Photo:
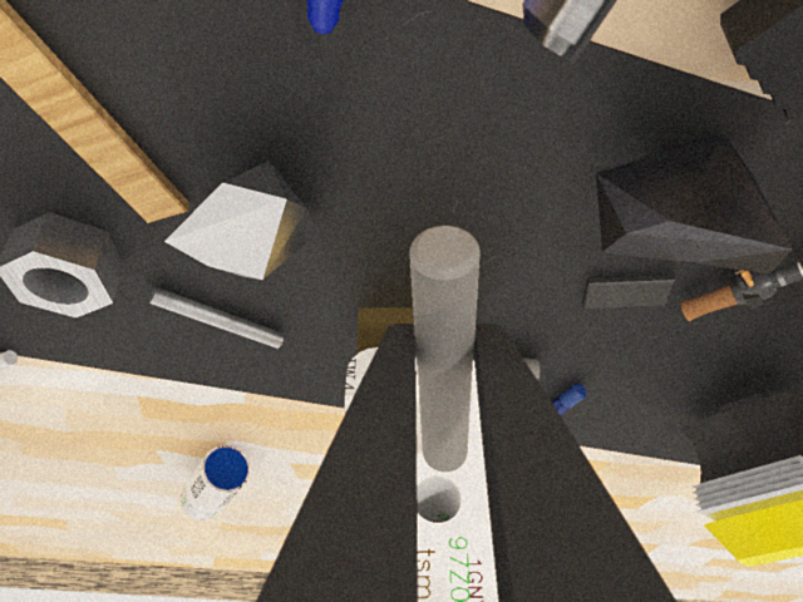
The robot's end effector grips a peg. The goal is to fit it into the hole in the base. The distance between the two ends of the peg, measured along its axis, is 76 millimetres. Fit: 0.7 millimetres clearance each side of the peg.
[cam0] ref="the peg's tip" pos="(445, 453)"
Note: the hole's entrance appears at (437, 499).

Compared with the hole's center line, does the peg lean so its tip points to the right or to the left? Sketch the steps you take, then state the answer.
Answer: Tip at (445, 453)
50 mm back along its center line: (444, 340)
If it were straight, that would be at (455, 340)
The difference has a component of 10.9 px to the left
At about 5.54 px/mm, that's 10.9 / 5.54 = 2.0 mm
Its tail end leans asin(2.0 / 50) = 2° that way, so its tip points to the right
Answer: Right
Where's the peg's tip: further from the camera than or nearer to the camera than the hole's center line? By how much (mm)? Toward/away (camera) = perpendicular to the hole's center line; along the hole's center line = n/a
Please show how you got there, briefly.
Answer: Tip at (445, 453), hole at (437, 499)
Gap along the axis ≈ 13.8 mm
Pushed straight in, it lands at (442, 475)
Its miss has a component of 24.4 px further from the camera
Scale that way ≈ 3.84 px/mm
Offset = 24.4 / 3.84 = 6.4 mm
Answer: Further, 6.4 mm
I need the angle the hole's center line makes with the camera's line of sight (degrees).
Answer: 20°
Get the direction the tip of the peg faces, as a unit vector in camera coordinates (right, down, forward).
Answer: [0.05, 0.58, 0.81]
